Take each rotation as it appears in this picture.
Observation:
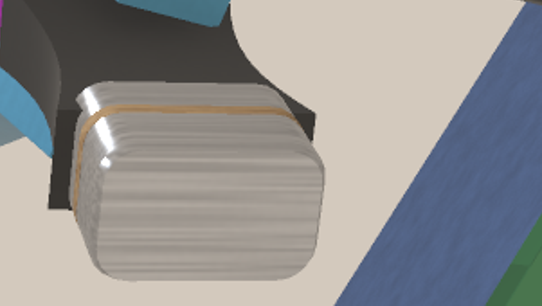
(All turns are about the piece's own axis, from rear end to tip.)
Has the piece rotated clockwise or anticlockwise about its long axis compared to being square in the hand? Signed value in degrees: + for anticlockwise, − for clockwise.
18

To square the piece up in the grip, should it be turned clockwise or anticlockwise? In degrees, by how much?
18° clockwise
